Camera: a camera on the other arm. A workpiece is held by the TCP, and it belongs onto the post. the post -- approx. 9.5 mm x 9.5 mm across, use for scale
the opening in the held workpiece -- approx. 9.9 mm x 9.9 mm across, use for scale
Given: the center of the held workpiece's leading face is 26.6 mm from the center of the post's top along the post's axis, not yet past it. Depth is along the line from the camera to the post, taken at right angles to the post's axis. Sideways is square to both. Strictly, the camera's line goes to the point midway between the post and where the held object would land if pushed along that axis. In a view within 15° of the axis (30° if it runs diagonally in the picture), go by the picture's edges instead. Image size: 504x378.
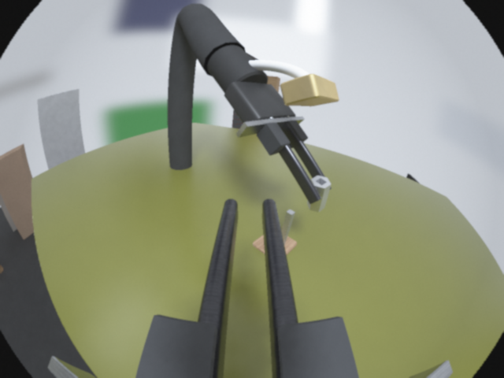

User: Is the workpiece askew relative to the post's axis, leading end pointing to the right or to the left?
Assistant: right
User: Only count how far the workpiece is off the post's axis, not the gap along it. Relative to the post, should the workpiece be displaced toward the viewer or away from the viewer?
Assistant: Away from the viewer
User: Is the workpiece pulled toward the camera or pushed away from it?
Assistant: pulled
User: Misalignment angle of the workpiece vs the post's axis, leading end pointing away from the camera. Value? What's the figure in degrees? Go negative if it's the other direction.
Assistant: +16
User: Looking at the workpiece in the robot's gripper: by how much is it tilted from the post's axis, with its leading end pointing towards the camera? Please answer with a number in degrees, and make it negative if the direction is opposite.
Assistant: -16
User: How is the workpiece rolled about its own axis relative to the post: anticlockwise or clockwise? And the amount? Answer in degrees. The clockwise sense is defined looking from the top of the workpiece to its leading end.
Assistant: clockwise, 14°
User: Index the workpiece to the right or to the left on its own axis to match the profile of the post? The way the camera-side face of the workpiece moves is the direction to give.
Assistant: right
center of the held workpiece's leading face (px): (315, 205)
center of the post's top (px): (290, 211)
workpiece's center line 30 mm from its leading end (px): (319, 188)
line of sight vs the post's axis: 57°
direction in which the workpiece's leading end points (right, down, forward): [0.08, 0.73, 0.68]
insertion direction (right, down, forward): [-0.11, 0.86, 0.50]
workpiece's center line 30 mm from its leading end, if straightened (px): (322, 185)
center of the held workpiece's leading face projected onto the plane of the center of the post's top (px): (309, 221)
